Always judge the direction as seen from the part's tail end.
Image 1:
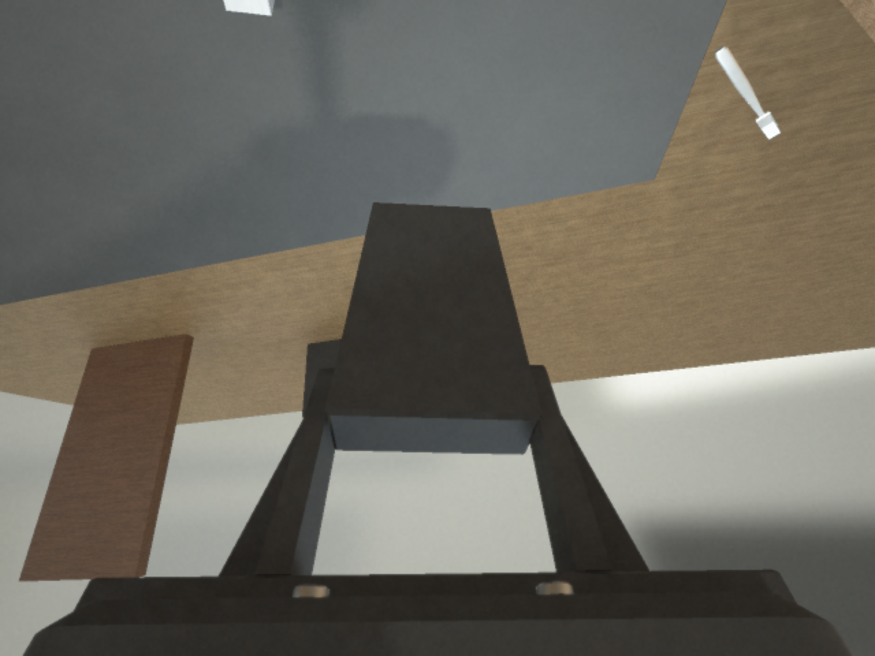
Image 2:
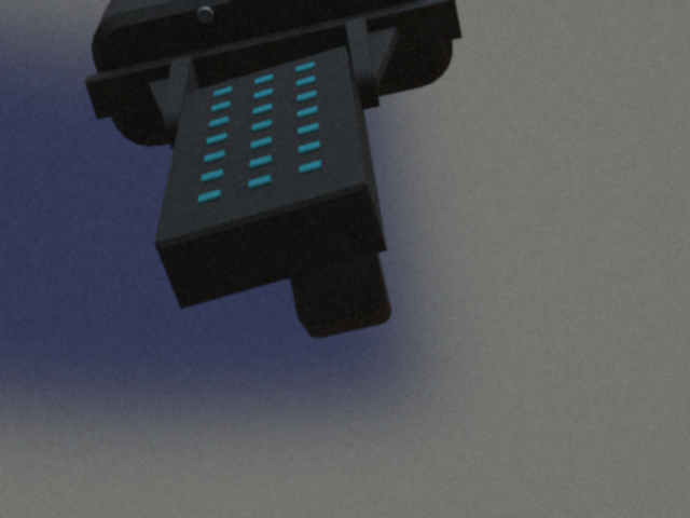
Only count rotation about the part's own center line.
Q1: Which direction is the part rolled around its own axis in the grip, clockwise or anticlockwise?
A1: clockwise

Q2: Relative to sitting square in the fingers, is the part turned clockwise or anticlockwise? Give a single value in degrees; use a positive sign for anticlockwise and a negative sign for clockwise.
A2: -4
